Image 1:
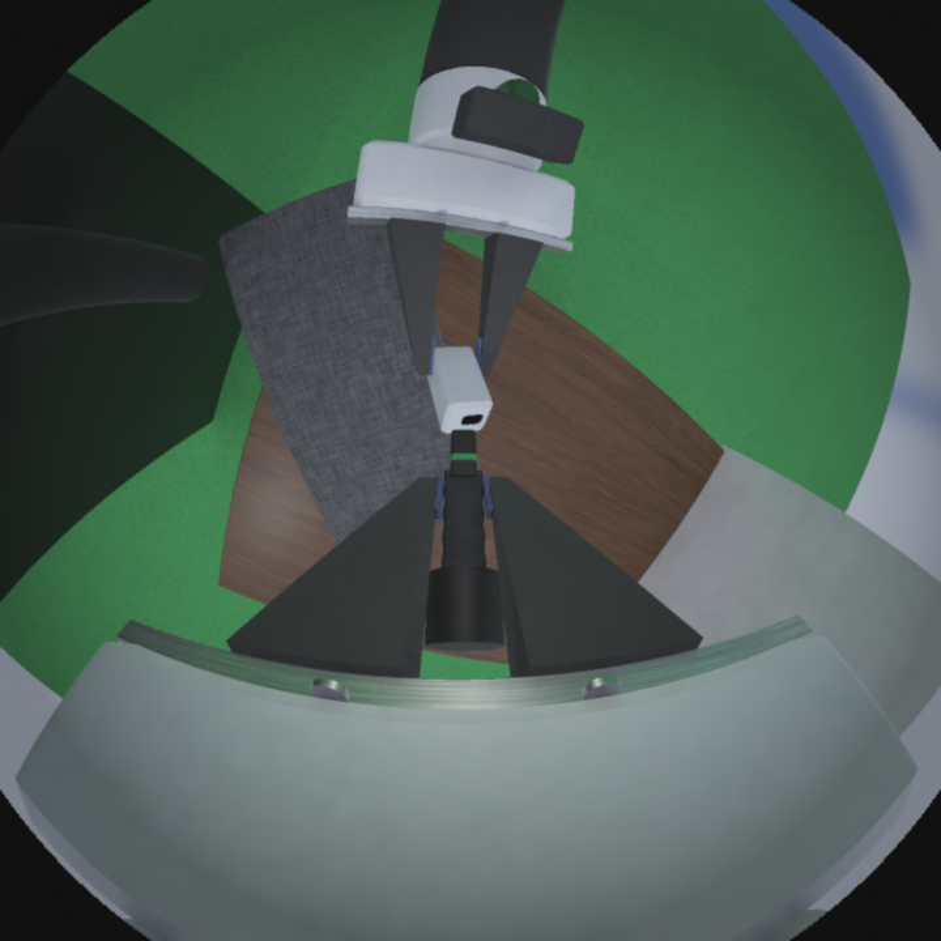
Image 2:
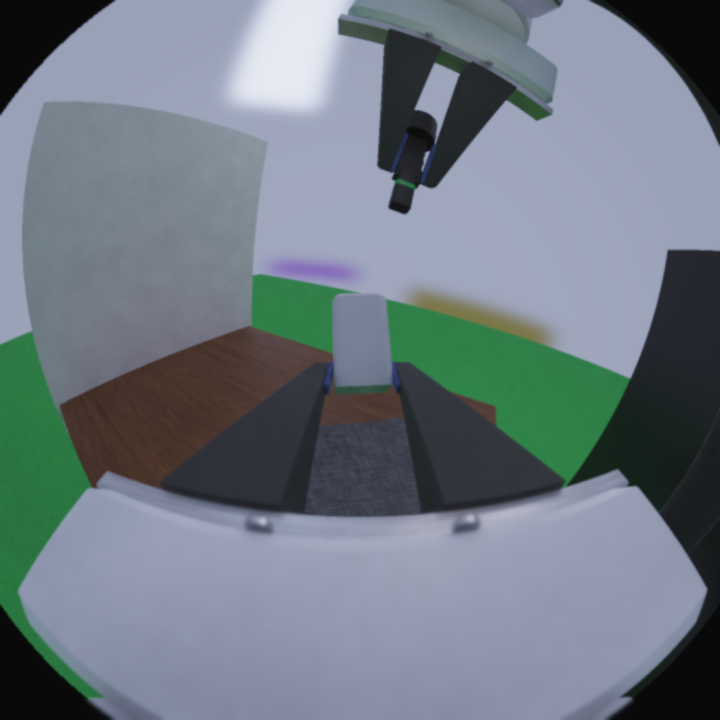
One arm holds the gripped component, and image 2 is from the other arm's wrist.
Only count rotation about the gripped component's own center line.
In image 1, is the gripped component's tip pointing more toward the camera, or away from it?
Away
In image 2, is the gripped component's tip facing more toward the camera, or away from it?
Toward
